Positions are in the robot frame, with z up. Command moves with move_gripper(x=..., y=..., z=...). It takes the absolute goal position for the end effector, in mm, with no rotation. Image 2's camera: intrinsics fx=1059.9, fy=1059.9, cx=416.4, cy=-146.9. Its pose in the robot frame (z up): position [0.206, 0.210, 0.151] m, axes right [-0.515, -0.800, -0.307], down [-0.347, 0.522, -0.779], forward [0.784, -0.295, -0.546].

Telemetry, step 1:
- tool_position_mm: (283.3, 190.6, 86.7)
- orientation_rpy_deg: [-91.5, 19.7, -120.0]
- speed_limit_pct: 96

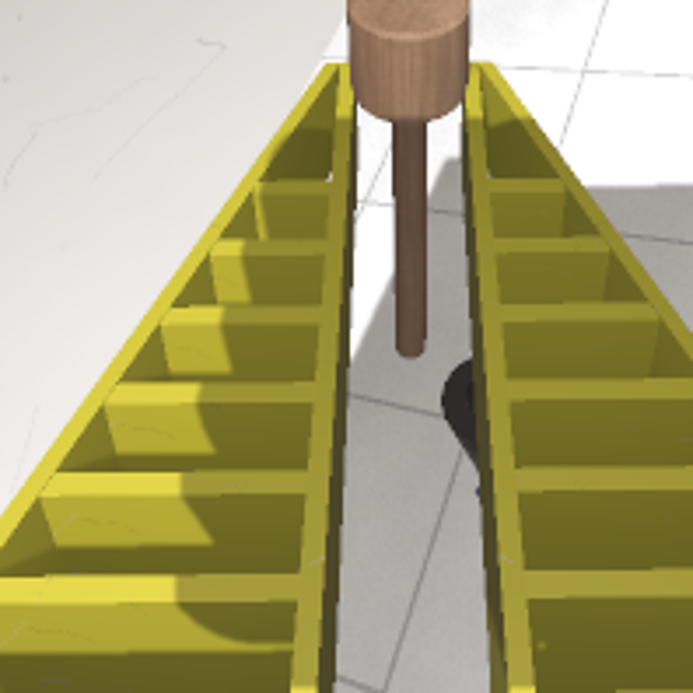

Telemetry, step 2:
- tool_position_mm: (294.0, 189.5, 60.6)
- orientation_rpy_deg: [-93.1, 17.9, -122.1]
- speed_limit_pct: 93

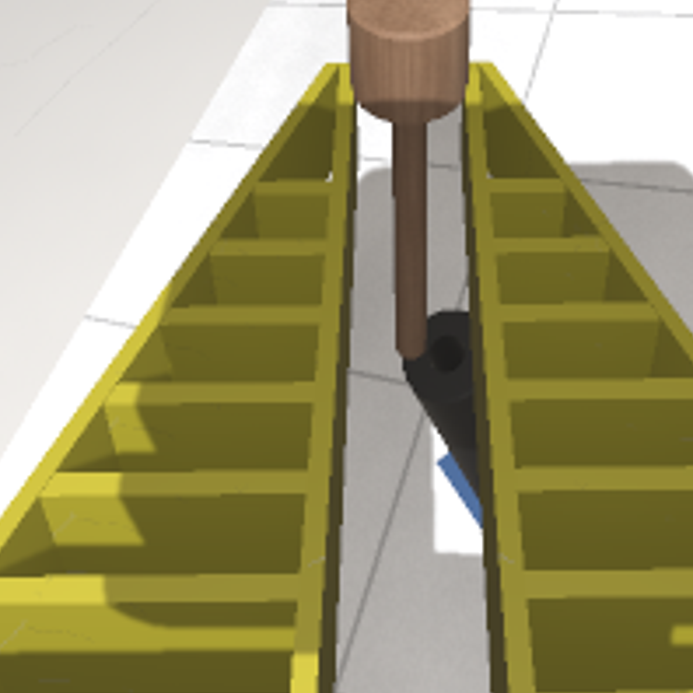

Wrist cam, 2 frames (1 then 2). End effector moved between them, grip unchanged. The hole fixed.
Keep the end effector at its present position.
move_gripper(x=294.0, y=189.5, z=60.6)

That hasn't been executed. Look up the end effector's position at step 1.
(283.3, 190.6, 86.7)
